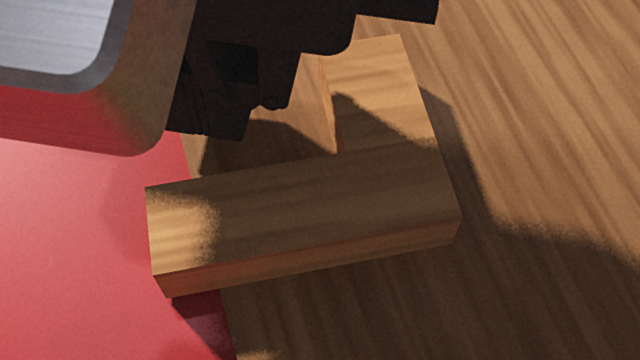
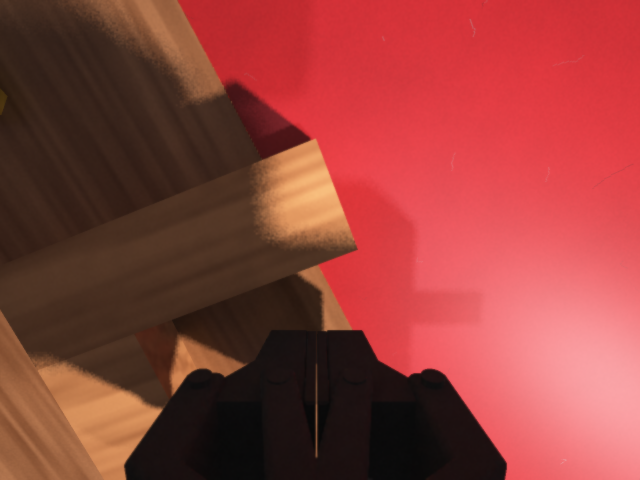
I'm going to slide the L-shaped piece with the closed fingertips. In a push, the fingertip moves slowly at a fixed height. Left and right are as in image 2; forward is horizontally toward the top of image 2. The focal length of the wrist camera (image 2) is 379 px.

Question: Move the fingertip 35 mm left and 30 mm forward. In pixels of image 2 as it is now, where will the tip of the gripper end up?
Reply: (172, 258)

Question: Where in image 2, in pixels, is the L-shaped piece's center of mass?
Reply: (167, 301)

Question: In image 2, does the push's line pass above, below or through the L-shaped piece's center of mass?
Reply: Above it

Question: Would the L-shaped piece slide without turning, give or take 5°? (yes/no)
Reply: no
